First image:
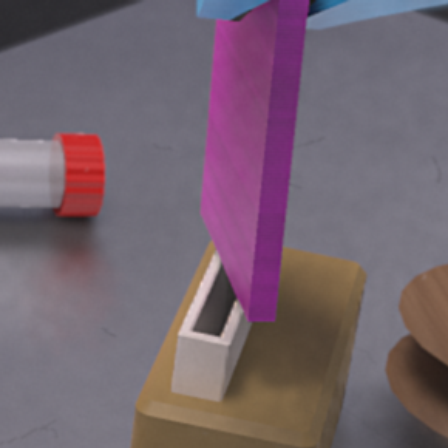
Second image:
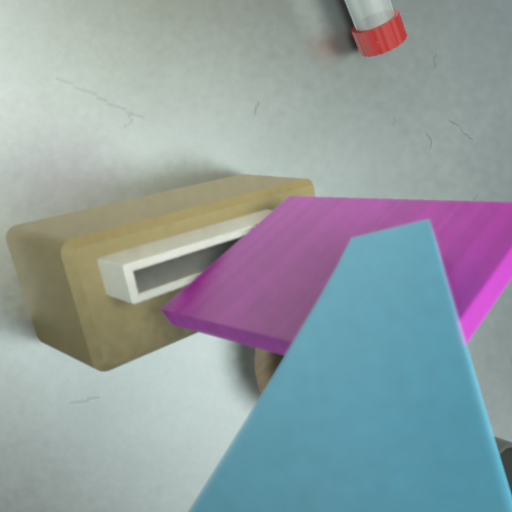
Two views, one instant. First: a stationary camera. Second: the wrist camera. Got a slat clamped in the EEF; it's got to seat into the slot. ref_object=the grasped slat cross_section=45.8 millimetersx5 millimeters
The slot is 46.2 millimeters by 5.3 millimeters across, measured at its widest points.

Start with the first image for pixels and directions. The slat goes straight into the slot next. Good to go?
Not yet. Tilt the slat's rear end 3° right, pivoting on its tip. Turn it 21° clockwise, as seen from its rear end. Move the slat 1 mm left and 2 mm to the near side. Then push it straight in.
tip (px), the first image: (235, 265)
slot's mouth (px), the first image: (229, 278)
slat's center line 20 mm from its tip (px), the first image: (245, 165)
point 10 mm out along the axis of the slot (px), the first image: (236, 230)
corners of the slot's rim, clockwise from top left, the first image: (237, 226), (263, 231), (220, 336), (191, 330)
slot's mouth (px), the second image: (223, 253)
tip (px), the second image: (234, 255)
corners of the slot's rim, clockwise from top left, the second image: (134, 271), (291, 221), (294, 239), (139, 294)
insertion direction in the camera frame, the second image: [-0.79, -0.16, 0.60]
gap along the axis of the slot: 2 mm
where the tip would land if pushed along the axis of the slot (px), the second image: (229, 254)
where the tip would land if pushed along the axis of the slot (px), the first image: (234, 275)
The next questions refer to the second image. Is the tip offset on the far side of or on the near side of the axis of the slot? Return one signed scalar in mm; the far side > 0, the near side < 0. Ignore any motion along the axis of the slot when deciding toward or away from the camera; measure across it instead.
+2
